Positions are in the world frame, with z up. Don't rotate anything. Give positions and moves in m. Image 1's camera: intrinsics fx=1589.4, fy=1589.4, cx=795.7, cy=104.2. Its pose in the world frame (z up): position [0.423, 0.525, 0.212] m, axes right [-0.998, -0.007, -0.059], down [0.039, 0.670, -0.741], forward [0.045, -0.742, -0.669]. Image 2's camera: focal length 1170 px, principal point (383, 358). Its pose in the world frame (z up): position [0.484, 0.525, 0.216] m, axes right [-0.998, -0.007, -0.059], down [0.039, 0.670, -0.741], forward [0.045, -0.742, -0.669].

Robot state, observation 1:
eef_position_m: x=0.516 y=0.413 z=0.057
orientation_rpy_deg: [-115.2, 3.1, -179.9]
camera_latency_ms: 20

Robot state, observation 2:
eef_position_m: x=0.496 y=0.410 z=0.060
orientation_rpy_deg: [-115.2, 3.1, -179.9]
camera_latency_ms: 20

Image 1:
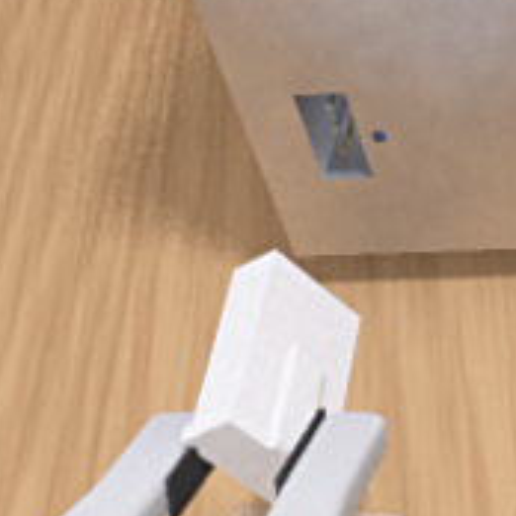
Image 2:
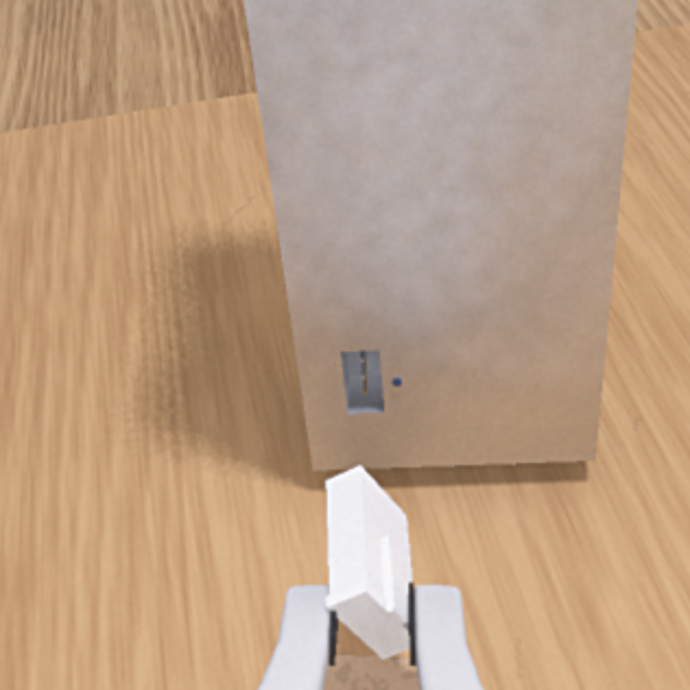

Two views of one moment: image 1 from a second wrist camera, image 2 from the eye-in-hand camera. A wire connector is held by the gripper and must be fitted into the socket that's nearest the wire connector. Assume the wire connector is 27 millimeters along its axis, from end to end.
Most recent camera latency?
20 ms

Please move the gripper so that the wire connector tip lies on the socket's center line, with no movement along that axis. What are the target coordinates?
x=0.497 y=0.410 z=0.062
